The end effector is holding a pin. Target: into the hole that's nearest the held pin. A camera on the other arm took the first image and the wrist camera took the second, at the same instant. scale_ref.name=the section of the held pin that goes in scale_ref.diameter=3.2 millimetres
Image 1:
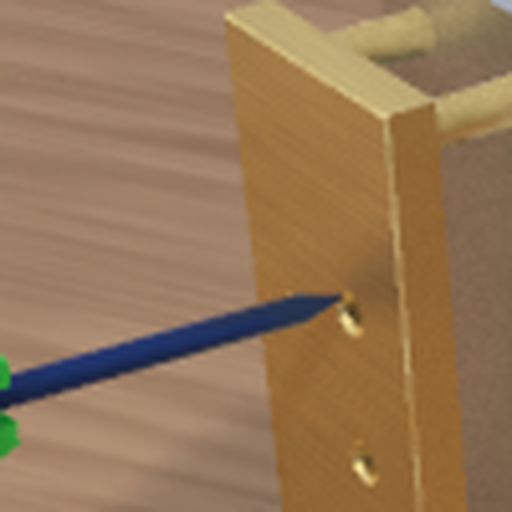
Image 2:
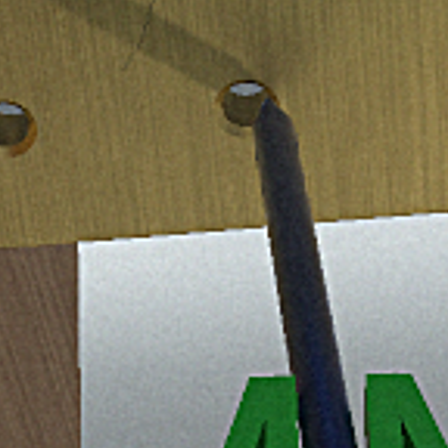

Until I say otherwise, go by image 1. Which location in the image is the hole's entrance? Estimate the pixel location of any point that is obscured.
(349, 312)
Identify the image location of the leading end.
(342, 296)
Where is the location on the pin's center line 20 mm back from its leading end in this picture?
(164, 347)
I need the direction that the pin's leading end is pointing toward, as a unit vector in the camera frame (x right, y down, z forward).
[0.75, -0.28, 0.60]
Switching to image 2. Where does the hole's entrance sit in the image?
(246, 109)
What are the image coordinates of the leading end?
(267, 100)
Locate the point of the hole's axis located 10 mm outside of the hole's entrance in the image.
(247, 176)
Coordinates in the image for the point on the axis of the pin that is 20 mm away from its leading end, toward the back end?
(293, 242)
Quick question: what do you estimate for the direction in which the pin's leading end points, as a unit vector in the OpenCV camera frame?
[-0.07, -0.52, 0.85]
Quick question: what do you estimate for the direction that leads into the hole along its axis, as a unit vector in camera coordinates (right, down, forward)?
[-0.01, -0.52, 0.86]
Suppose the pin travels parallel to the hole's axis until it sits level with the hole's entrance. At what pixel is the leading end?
(267, 98)
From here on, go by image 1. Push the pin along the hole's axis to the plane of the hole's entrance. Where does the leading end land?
(344, 295)
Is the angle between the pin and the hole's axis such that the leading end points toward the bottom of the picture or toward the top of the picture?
down
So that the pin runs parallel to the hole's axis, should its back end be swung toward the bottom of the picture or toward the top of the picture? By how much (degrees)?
3° down
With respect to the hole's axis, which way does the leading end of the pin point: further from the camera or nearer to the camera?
further
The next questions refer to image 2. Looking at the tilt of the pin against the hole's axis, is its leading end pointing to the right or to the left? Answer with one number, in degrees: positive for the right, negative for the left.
-4
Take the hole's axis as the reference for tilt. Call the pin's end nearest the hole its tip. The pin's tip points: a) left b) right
a
